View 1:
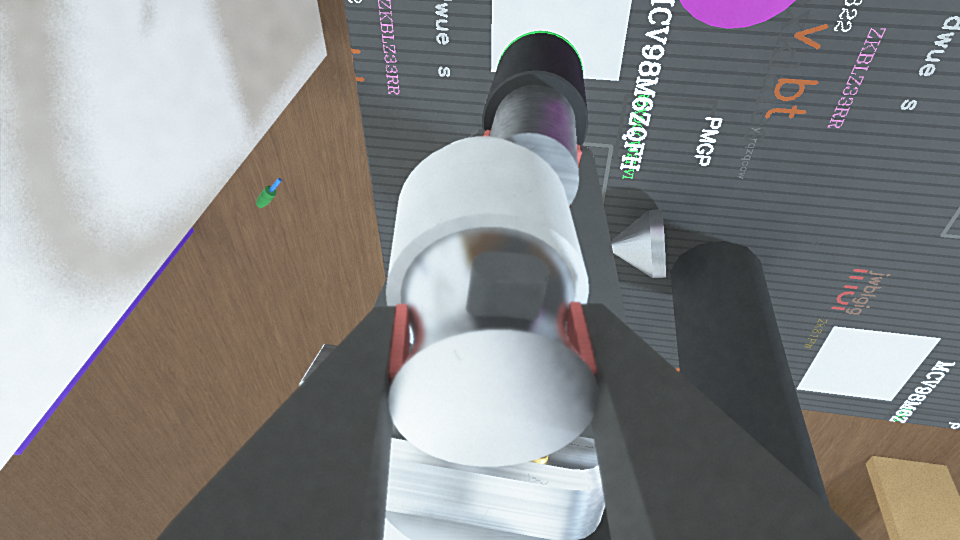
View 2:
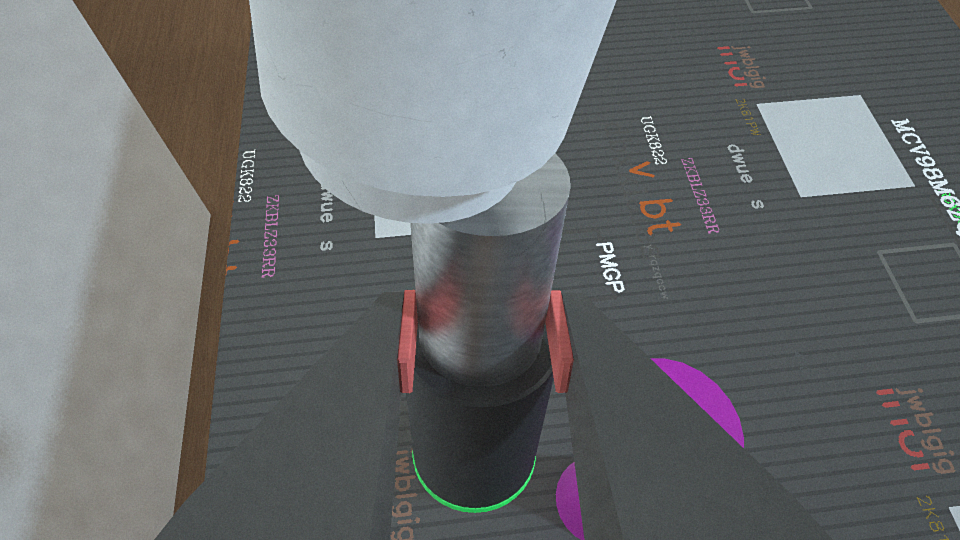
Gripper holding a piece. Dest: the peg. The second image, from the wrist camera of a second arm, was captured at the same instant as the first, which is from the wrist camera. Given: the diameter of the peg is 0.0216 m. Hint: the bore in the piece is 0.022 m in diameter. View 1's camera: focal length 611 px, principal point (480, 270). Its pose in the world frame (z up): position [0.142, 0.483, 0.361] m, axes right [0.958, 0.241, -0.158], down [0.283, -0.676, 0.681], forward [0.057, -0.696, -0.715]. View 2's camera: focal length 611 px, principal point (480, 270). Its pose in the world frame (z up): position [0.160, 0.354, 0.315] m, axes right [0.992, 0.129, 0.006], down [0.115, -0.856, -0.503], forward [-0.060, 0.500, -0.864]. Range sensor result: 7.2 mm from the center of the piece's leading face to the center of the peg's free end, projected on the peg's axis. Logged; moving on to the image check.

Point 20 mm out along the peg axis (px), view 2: (496, 34)
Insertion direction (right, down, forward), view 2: [-0.03, 0.66, 0.75]
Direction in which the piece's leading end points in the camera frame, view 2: [-0.18, 0.59, 0.79]

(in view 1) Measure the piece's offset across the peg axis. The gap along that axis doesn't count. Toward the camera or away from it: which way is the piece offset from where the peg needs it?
Away

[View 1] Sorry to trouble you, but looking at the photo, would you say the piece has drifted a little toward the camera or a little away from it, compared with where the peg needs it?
away
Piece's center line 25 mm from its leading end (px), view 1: (485, 268)
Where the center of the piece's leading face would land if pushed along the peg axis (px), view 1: (485, 180)
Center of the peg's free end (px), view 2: (488, 177)
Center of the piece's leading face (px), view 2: (413, 139)

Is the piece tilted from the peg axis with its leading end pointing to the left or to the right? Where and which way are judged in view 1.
Left

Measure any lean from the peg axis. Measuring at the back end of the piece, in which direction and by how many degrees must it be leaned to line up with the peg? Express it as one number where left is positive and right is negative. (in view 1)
+9°
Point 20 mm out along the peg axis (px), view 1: (524, 224)

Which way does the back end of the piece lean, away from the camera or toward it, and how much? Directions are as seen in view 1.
Away from the camera, 5 degrees.

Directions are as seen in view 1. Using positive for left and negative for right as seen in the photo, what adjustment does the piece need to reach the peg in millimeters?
-9.4 mm

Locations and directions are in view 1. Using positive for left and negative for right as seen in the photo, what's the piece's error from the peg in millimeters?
+9.4 mm
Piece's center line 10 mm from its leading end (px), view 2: (422, 69)
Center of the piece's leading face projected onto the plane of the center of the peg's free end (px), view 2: (416, 185)
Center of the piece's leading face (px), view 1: (481, 194)
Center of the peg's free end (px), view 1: (528, 180)

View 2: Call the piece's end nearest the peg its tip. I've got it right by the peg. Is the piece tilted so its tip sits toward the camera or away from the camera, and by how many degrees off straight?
Tip away from the camera, 5°

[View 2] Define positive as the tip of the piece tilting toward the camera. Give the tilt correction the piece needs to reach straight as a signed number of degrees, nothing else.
5

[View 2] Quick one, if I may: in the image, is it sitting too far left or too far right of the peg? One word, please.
left

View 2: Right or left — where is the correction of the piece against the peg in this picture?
Right
